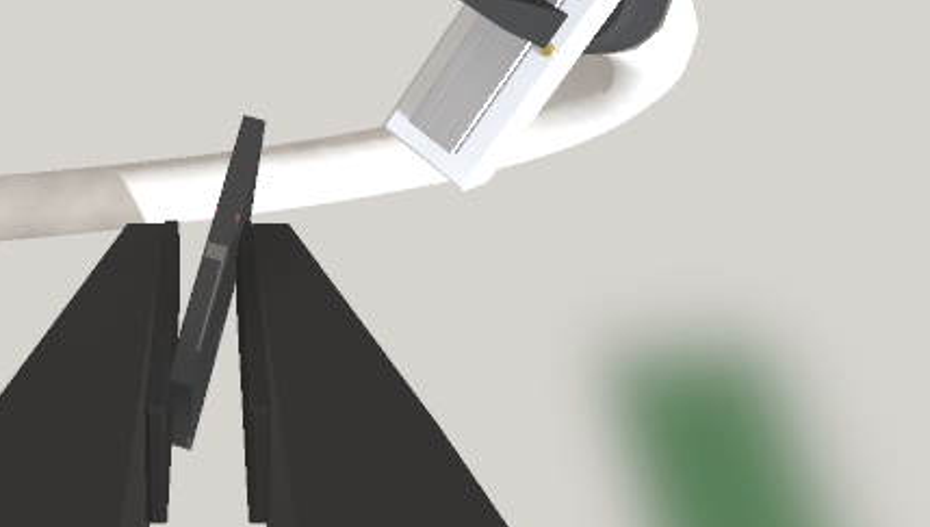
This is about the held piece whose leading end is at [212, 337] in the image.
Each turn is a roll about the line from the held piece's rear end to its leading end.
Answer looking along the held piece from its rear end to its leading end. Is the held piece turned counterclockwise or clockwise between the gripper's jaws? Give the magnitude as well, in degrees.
16° clockwise
